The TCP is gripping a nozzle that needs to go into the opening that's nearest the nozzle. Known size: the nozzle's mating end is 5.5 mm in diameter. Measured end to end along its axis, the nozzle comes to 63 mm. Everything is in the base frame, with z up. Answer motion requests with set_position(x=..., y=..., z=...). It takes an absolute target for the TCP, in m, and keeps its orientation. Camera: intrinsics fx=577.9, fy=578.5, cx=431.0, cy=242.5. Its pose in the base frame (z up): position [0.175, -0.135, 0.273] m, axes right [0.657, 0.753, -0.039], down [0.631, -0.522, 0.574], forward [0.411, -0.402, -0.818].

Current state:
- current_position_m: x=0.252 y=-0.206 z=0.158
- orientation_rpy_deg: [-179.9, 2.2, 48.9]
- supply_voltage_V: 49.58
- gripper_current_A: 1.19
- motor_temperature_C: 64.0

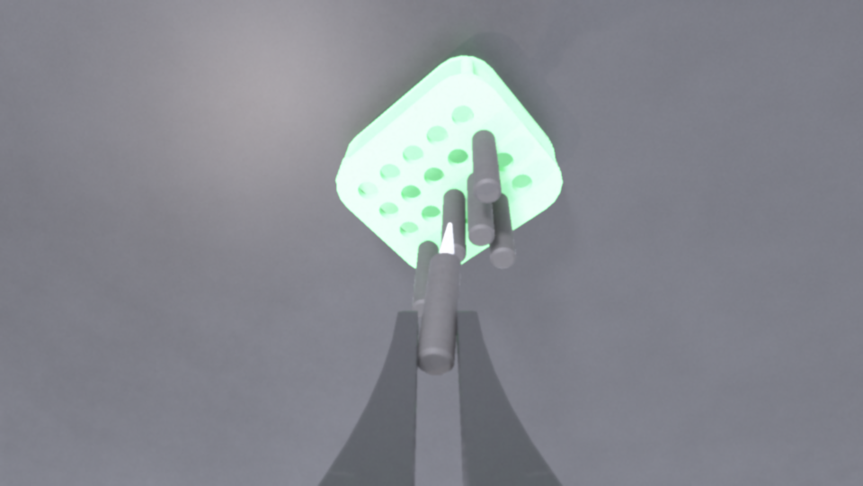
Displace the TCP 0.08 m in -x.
set_position(x=0.172, y=-0.206, z=0.158)
